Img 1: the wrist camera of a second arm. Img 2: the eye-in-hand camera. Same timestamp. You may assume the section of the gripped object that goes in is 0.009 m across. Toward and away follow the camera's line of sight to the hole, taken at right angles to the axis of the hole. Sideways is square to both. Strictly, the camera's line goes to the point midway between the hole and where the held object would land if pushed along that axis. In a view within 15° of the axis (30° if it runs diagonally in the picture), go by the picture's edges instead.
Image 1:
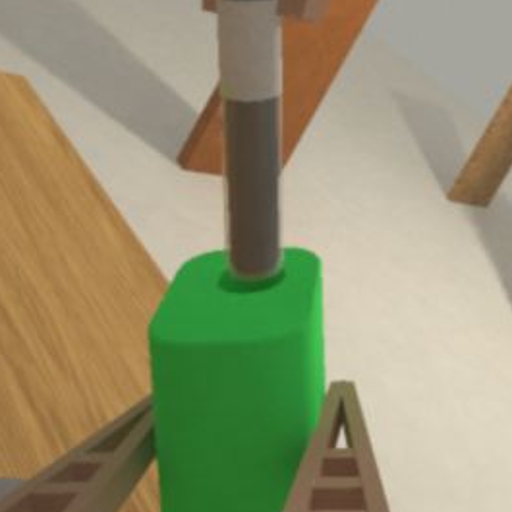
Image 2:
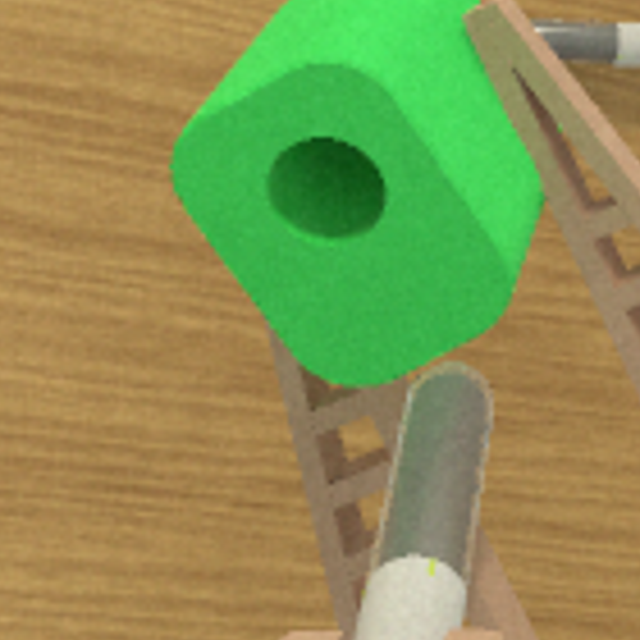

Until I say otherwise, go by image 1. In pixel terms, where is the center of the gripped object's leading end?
[255, 267]

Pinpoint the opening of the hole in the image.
[250, 277]

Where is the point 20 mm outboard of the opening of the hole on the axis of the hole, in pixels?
[245, 175]

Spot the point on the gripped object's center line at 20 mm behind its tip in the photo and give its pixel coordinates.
[252, 150]

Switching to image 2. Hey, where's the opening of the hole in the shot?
[326, 192]

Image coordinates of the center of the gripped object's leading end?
[451, 395]

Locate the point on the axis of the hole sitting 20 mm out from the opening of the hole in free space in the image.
[272, 284]

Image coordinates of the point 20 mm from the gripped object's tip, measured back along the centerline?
[428, 524]

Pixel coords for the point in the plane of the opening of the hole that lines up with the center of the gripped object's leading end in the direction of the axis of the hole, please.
[474, 334]

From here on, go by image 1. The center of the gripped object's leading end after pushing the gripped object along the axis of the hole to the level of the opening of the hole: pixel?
[258, 338]

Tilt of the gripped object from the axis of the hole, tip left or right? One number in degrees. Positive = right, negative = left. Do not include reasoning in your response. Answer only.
-1

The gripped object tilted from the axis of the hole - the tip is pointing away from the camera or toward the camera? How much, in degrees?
Away, 6°

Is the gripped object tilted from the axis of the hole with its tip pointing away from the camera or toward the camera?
Away

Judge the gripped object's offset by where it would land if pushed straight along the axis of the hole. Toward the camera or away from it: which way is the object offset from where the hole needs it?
Toward

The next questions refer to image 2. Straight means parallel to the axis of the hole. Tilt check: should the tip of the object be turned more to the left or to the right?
right
